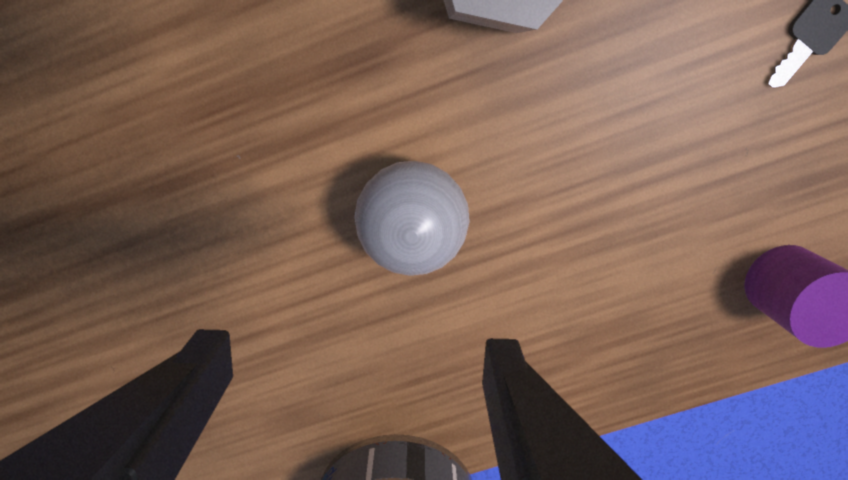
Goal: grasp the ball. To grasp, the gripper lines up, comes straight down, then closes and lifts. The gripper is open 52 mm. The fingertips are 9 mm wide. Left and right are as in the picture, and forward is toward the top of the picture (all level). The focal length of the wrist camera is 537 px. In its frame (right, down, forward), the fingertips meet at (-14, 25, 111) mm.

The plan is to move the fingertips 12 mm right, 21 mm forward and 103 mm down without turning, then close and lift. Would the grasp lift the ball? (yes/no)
no

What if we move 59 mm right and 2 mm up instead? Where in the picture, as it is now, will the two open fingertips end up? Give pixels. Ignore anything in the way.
(521, 358) and (772, 366)

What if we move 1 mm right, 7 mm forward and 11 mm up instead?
(215, 353) and (497, 361)
